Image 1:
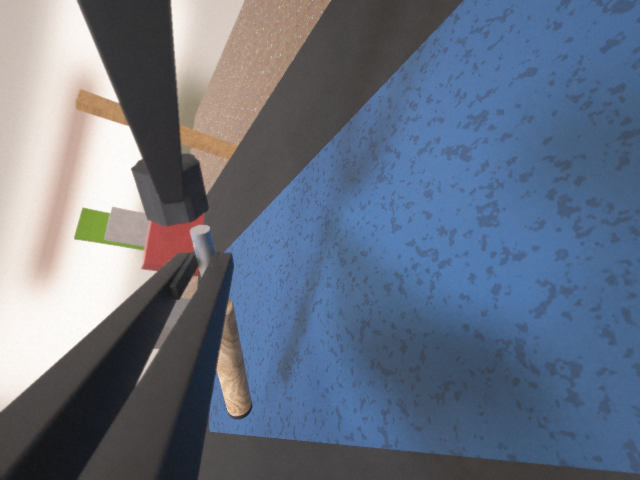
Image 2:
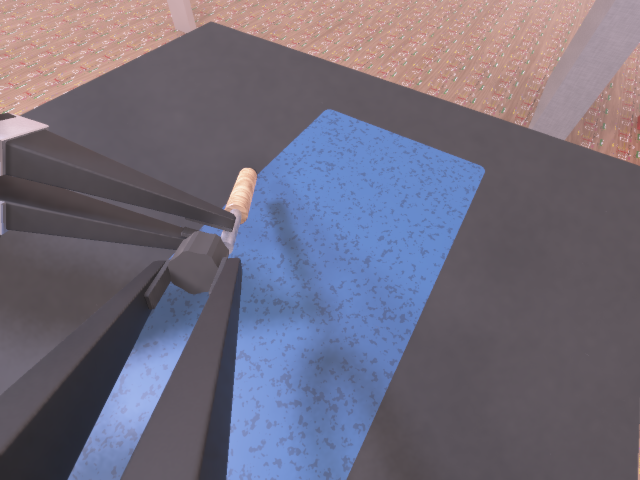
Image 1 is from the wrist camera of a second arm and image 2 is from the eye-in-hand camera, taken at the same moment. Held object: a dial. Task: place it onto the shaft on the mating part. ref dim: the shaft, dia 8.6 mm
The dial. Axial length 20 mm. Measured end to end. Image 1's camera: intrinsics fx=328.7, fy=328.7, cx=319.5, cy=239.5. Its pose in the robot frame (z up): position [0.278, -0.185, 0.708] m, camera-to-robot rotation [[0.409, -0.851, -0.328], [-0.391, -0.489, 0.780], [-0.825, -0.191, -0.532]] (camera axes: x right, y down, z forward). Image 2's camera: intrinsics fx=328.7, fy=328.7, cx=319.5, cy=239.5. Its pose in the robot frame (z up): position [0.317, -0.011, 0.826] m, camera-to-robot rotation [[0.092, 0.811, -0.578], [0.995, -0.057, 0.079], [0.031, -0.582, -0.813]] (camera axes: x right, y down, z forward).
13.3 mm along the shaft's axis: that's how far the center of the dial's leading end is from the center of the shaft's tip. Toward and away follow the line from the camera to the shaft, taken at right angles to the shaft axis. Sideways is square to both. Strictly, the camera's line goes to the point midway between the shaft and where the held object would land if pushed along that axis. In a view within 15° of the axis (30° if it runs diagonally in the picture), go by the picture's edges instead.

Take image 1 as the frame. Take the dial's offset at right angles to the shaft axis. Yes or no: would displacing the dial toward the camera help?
No
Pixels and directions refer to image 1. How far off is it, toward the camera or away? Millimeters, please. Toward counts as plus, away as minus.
+6.4 mm
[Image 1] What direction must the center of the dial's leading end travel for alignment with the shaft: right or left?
Right
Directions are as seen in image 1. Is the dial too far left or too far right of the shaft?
left
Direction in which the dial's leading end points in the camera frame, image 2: [-0.07, -0.46, 0.88]
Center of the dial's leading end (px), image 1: (178, 211)
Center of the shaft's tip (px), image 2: (224, 248)
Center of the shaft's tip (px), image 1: (200, 229)
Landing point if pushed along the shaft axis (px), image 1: (185, 239)
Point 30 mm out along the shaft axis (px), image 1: (185, 163)
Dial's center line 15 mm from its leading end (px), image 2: (197, 267)
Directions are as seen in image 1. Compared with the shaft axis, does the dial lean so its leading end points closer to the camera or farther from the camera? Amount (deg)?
Farther, 2 degrees
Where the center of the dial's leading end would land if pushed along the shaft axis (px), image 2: (210, 238)
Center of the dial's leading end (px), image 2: (205, 251)
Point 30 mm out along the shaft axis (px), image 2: (214, 280)
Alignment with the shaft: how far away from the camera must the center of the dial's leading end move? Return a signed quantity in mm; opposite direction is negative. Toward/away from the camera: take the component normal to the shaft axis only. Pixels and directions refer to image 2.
2.9
